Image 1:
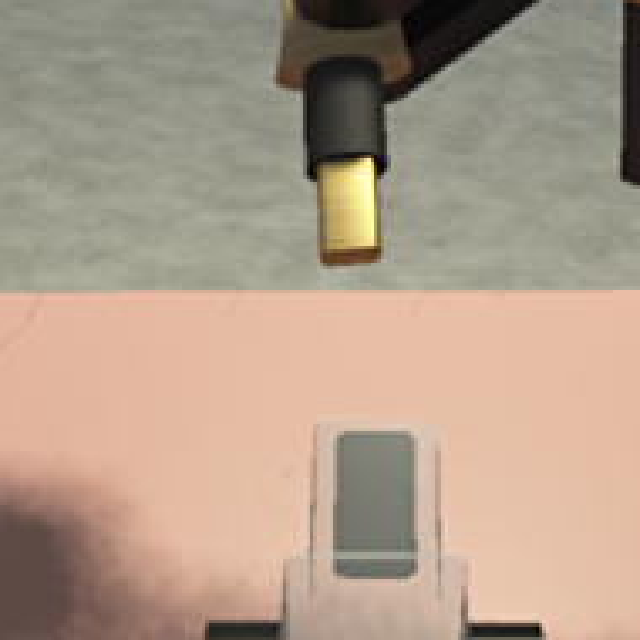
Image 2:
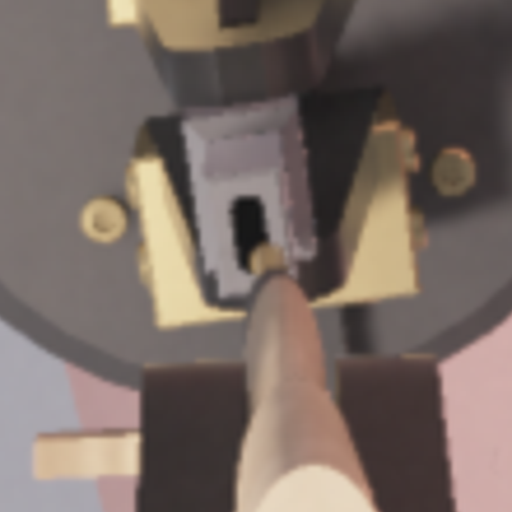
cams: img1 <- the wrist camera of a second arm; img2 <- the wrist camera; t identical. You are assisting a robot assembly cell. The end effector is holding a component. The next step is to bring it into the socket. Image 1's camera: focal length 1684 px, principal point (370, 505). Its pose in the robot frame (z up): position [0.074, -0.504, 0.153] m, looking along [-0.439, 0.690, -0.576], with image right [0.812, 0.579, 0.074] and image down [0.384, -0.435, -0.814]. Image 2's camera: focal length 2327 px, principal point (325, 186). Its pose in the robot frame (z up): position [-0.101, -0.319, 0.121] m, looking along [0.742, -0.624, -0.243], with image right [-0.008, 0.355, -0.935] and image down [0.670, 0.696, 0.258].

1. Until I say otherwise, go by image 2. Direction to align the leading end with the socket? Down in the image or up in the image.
Down
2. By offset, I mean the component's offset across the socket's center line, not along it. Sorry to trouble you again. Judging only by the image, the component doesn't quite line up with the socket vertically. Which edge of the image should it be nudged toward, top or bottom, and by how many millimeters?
Bottom, 2.3 mm
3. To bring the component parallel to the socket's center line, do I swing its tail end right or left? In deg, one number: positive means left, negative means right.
1
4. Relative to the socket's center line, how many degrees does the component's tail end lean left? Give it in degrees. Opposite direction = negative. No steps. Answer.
-1
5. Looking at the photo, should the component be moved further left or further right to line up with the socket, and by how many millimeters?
Further left, 1.3 mm
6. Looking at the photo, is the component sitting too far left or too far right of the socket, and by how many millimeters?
Too far right, 1.3 mm
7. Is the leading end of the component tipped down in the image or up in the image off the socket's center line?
Down
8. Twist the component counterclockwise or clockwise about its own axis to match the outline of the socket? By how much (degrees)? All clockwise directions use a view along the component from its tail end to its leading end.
Counterclockwise, 5°
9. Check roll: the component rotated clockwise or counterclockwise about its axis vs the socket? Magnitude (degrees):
Clockwise, 5°
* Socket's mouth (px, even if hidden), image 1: (375, 442)
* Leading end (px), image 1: (350, 256)
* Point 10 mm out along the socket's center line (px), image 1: (376, 342)
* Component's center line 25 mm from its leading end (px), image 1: (342, 72)
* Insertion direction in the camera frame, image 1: [-0.01, 0.77, -0.63]
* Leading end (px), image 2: (271, 284)
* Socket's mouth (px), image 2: (250, 234)
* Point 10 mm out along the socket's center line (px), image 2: (250, 272)
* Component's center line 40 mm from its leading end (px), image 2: (297, 492)
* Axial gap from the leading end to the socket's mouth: 21.1 mm
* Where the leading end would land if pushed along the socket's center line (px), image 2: (268, 201)
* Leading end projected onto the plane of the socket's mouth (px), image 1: (346, 456)
